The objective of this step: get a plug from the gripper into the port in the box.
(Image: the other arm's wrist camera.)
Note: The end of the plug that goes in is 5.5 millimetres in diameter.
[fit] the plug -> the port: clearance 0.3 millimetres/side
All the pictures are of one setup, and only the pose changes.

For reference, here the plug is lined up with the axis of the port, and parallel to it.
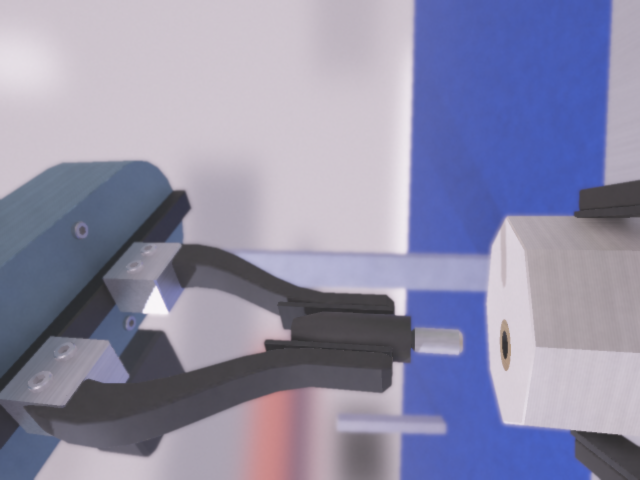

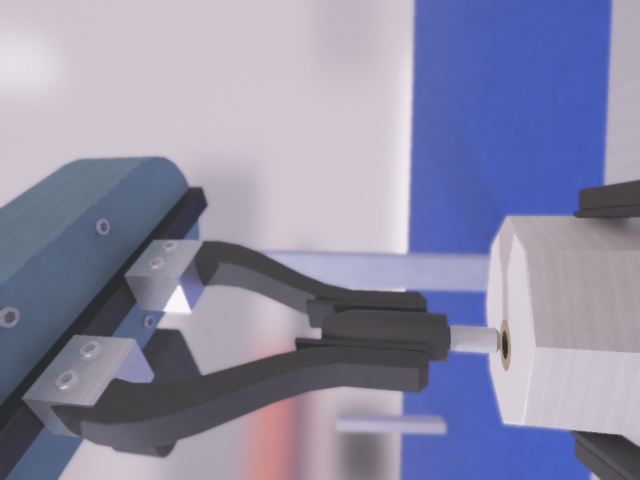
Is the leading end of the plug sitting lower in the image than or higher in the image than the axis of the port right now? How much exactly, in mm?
1 mm higher

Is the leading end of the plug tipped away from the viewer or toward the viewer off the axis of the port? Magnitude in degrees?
0°

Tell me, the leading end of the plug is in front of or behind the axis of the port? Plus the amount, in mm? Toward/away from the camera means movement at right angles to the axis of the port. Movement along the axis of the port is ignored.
1 mm in front
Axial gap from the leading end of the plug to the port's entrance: 1 mm
